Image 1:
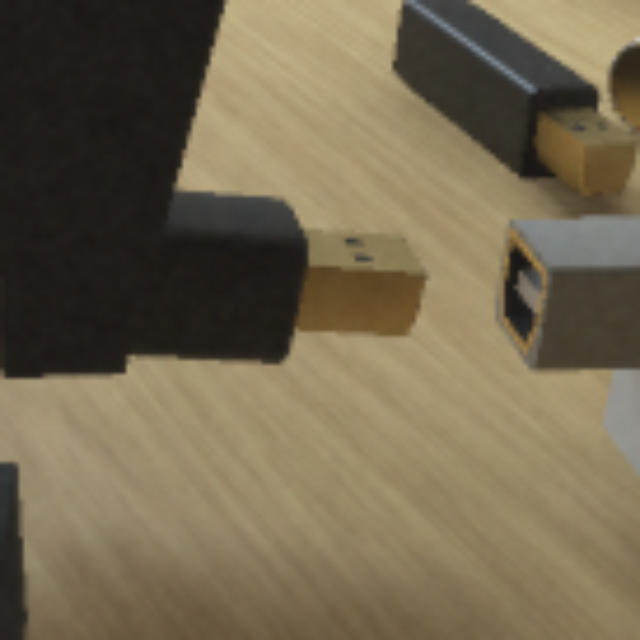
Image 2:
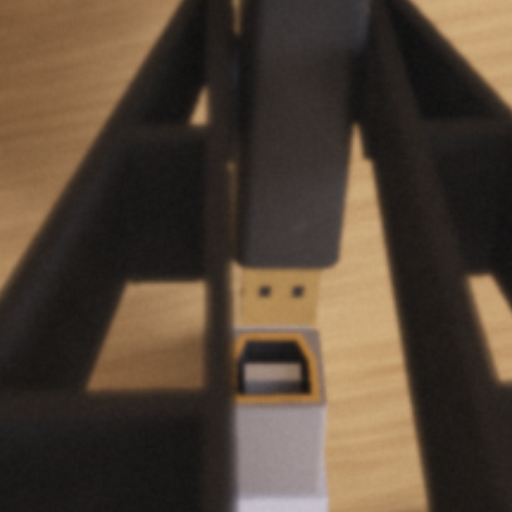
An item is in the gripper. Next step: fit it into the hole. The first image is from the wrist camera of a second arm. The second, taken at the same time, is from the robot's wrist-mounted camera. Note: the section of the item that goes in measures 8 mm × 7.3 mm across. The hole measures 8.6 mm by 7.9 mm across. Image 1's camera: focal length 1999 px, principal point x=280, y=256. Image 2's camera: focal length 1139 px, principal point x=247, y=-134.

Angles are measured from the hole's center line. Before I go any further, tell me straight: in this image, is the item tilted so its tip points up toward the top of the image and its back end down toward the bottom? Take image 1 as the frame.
No
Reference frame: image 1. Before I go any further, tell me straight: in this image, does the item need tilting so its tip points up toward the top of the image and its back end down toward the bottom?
Yes
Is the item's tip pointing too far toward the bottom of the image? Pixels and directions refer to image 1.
Yes
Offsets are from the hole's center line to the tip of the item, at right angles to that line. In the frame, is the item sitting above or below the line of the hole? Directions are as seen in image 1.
Above
